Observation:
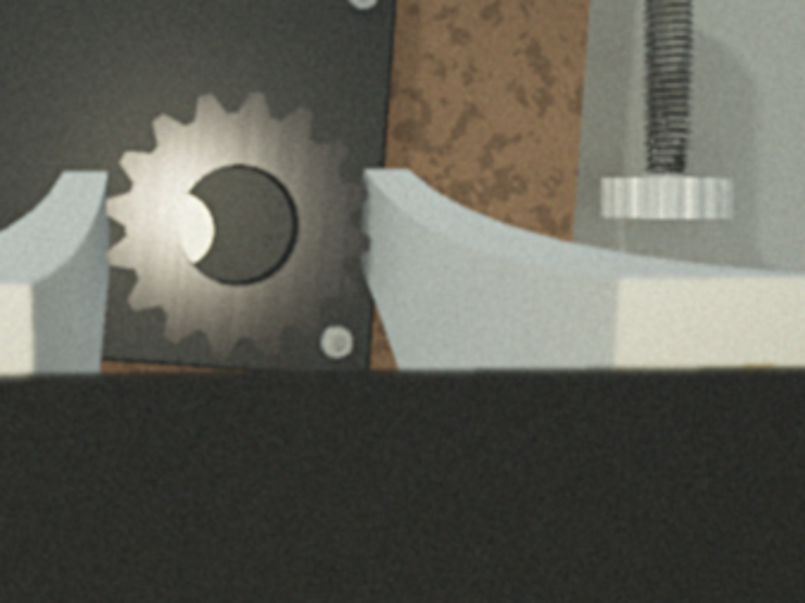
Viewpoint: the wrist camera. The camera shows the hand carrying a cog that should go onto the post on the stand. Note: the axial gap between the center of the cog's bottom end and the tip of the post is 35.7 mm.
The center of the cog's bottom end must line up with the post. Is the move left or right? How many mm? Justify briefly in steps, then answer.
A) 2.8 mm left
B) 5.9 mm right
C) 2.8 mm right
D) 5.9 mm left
Leading end at [234, 223], post at [175, 229]
Gap along the axis ≈ 35.7 mm
Pushed straight on, it lands at [221, 218]
Its miss has a component of 46.6 px right
Scale that way ≈ 7.84 px/mm
Offset = 46.6 / 7.84 = 5.9 mm
Answer: D
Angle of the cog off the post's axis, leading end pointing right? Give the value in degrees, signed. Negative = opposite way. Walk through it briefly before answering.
Leading end at [234, 223]
10 mm back along its center line: [238, 225]
If it were straight, that would be at [239, 225]
The difference has a component of 0.9 px left
At about 10.42 px/mm, that's 0.9 / 10.42 = 0.1 mm
Its rear end leans asin(0.1 / 10) = 1° that way, so its leading end points right
Answer: 1
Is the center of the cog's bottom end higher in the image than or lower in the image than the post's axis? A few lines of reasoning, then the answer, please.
Leading end at [234, 223], post at [175, 229]
Gap along the axis ≈ 35.7 mm
Pushed straight on, it lands at [221, 218]
Its miss has a component of 11.6 px up in the image
Scale that way ≈ 7.84 px/mm
Offset = 11.6 / 7.84 = 1.5 mm
Answer: higher
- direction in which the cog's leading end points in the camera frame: [-0.02, 0.01, 1.00]
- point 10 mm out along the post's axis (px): [175, 231]
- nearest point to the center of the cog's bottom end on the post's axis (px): [177, 238]
